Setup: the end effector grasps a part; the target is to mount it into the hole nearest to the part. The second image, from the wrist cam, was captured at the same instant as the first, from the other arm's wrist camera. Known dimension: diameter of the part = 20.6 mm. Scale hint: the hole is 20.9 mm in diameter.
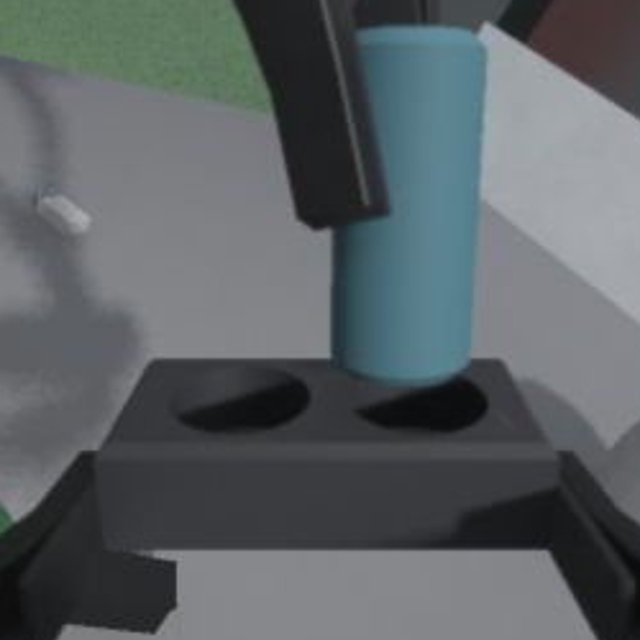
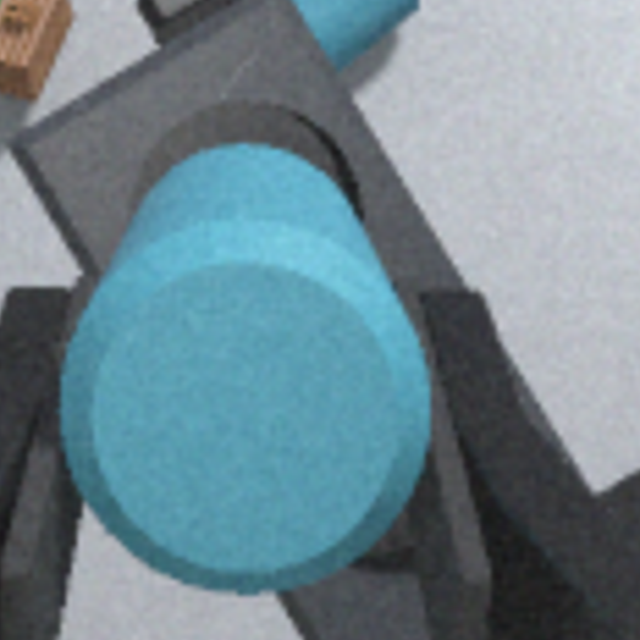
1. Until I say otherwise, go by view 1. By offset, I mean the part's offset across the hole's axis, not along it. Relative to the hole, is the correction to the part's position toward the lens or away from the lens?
Toward the lens
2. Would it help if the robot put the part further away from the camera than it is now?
No
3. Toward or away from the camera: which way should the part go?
Toward the camera
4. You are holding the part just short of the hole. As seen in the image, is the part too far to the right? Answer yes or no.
No
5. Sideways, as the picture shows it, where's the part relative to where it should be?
Too far left
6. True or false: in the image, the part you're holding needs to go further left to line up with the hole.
False
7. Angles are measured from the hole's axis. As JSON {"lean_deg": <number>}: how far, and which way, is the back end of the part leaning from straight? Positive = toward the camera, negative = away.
{"lean_deg": -6}
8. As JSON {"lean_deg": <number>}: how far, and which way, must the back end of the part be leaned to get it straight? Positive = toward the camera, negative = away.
{"lean_deg": 6}
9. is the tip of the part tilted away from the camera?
no
